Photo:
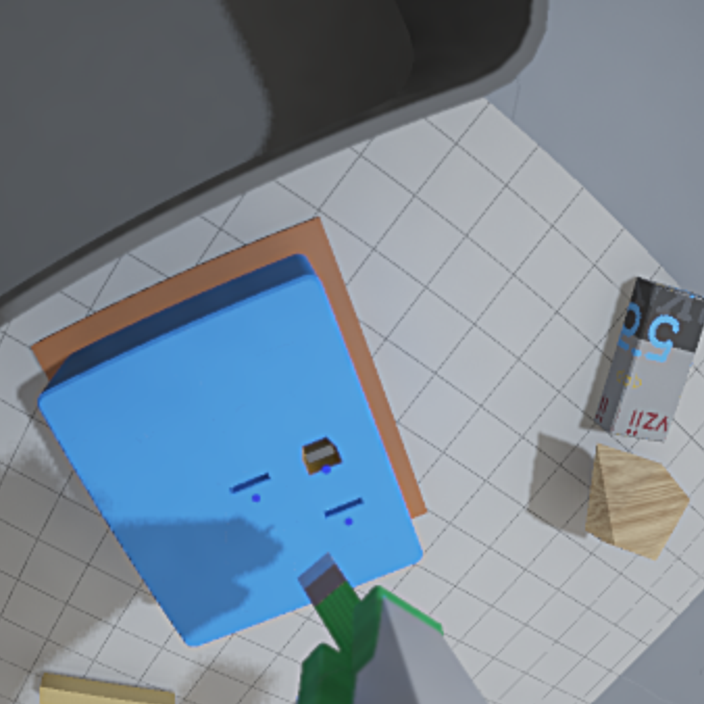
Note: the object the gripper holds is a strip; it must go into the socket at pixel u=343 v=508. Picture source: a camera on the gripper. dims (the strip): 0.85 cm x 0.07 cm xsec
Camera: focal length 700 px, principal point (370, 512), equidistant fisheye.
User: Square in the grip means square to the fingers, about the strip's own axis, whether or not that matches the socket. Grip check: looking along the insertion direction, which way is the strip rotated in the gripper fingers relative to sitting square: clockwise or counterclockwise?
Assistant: Clockwise
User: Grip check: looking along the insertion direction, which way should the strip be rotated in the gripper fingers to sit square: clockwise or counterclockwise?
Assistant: Counterclockwise
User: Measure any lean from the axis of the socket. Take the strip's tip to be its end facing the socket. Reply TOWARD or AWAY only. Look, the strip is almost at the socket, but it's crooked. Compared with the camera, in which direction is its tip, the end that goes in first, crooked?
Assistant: TOWARD
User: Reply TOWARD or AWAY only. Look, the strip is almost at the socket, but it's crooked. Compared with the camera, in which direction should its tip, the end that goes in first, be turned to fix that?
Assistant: AWAY
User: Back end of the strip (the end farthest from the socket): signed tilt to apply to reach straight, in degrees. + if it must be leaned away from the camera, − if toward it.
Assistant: -5°
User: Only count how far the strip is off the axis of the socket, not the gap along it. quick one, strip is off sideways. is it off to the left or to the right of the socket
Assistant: to the left
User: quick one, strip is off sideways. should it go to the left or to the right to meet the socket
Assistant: to the right
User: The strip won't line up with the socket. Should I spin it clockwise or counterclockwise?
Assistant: Spin it 15° clockwise.
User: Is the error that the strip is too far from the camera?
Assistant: No
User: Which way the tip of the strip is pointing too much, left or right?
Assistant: It points too much to the left.
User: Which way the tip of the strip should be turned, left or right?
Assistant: It should be turned to the right.
